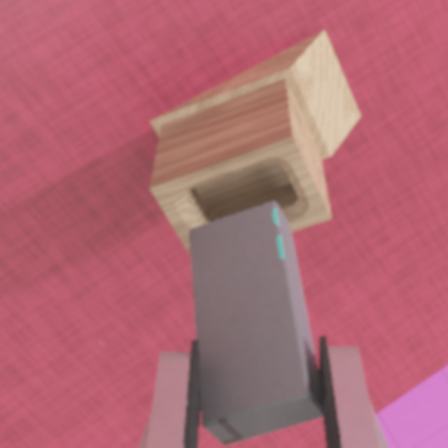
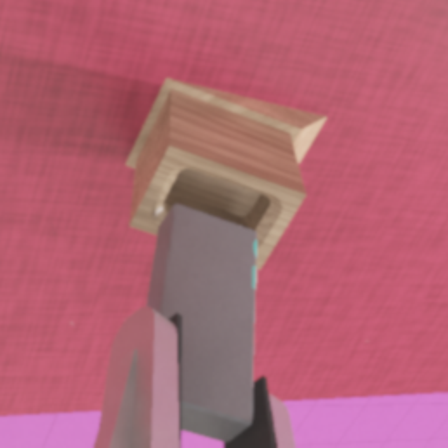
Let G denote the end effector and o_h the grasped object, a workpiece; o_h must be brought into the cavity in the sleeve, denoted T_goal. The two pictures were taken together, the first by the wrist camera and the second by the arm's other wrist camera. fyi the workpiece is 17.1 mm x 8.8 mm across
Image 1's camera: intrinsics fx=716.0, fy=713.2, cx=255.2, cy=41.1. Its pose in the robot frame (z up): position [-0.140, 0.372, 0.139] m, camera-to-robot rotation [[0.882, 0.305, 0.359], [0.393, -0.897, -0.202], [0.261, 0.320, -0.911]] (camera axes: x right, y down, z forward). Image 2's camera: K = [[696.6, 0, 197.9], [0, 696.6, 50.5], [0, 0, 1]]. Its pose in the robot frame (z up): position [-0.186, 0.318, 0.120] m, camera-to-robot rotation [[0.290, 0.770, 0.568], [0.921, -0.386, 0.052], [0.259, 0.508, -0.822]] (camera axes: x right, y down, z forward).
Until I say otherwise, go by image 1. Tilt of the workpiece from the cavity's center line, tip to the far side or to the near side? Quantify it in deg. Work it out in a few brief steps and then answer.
If it were straight, the workpiece would be seen about 40° from end-on
It's seen about 54° from end-on
Its back end leans 54 - 40 = 14° to the far side, so its tip points to the near side
=> Near side, 14°

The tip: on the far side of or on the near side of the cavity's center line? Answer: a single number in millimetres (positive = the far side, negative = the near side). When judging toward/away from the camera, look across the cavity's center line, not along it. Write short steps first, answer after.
Image 1: tip at (239, 226), cavity at (242, 203)
Image 2: tip at (207, 228), cavity at (216, 210)
Let g be the gap along the axis, d the offset away from image 1's camera, and s the offset to the right in image 1
s ≈ -0.4 mm
In image 1 it looks 4.1 mm out along the axis: 0.62 g + 0.79 d = 4.1
In image 2 it looks -2.0 mm across the axis (right is positive): -0.78 d + 0.63 s = -2.0
Solving: g = 3.8 mm, d = 2.2 mm
=> 2.2

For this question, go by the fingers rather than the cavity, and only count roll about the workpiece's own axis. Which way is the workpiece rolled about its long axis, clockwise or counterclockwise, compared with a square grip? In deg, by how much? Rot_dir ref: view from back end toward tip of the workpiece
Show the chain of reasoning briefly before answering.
Across its tip, its midline runs from (199, 239) to (280, 212)
Square in the fingers, that would run from (195, 231) to (283, 221)
So it's rolled about 20° counterclockwise
=> Counterclockwise, 20°

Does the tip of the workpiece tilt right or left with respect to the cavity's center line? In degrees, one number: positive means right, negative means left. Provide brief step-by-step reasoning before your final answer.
Tip at (239, 226)
30 mm back along its center line: (260, 389)
If it were straight, that would be at (239, 361)
The difference has a component of 21.6 px right
At about 6.69 px/mm, that's 21.6 / 6.69 = 3.2 mm
Its back end leans asin(3.2 / 30) = 6° that way, so its tip points left
=> -6
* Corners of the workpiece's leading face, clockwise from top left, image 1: (190, 228), (273, 200), (287, 223), (208, 250)
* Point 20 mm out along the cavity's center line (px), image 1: (242, 281)
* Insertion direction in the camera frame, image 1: [-0.02, -0.43, 0.90]
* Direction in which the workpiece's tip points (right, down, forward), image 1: [-0.12, -0.63, 0.76]
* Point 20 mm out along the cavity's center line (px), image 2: (222, 286)
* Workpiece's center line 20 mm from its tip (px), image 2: (198, 327)
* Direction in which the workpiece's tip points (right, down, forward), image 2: [0.09, -0.64, 0.77]
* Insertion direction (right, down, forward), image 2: [-0.02, -0.43, 0.90]
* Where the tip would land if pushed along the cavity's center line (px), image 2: (207, 215)
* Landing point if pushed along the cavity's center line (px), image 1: (239, 212)

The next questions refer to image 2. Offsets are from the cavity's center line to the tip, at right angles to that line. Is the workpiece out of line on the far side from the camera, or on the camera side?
On the far side from the camera, 1.1 mm.

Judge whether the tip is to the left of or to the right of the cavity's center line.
Left
